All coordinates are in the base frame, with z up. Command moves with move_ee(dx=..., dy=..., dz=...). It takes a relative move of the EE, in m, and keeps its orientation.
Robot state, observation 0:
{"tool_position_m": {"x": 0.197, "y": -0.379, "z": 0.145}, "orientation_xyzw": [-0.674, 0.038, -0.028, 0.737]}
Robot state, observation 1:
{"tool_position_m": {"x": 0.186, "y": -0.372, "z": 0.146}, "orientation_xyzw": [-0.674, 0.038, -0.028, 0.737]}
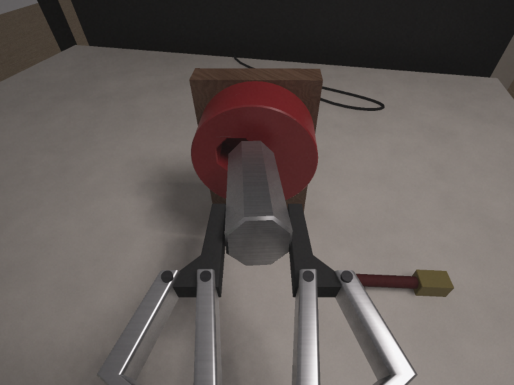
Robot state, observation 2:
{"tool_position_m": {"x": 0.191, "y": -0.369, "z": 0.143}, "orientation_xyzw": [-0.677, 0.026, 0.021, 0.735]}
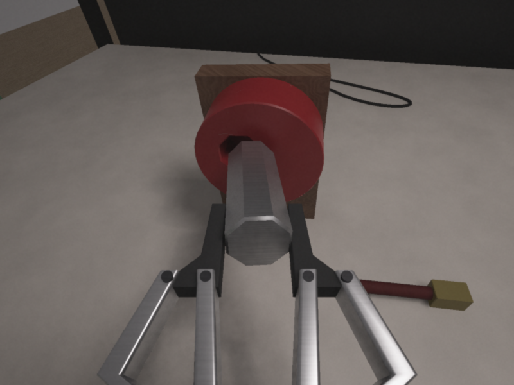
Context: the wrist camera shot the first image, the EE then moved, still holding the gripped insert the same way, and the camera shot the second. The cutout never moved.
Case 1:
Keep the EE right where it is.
move_ee(dx=0.000, dy=0.000, dz=0.000)

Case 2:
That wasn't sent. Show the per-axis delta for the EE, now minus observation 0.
{"x": -0.006, "y": 0.010, "z": -0.002}

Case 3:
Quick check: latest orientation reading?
[-0.677, 0.026, 0.021, 0.735]
